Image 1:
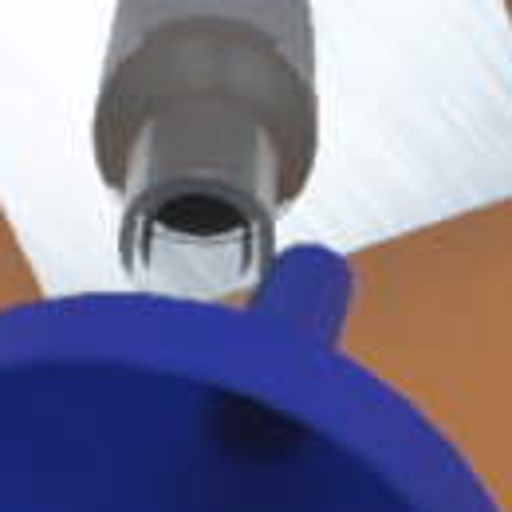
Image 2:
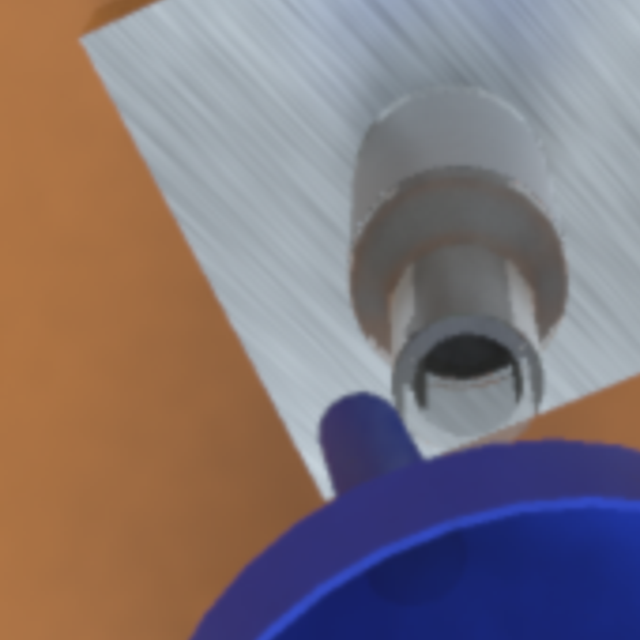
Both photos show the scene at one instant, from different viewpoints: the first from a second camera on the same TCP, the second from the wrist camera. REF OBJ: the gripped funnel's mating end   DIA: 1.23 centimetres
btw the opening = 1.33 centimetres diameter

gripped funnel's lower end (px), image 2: (359, 431)
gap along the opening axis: 1.03 cm

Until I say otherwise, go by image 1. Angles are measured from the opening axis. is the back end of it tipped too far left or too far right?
left

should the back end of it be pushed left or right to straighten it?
right

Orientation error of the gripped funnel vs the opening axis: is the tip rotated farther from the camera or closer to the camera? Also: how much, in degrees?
0 degrees

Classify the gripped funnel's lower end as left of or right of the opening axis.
right
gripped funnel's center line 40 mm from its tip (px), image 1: (233, 460)
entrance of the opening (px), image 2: (468, 386)

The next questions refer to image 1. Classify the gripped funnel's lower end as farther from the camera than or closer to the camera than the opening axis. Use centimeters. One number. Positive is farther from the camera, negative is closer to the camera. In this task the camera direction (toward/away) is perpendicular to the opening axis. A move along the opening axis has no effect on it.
-0.06
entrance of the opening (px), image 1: (196, 246)
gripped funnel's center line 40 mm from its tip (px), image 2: (435, 603)
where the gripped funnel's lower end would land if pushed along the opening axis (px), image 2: (360, 394)
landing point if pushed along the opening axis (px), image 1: (308, 242)
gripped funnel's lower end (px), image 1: (309, 282)
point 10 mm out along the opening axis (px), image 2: (471, 421)

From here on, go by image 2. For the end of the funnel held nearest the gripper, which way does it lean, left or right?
right

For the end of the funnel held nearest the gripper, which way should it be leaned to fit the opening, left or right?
left
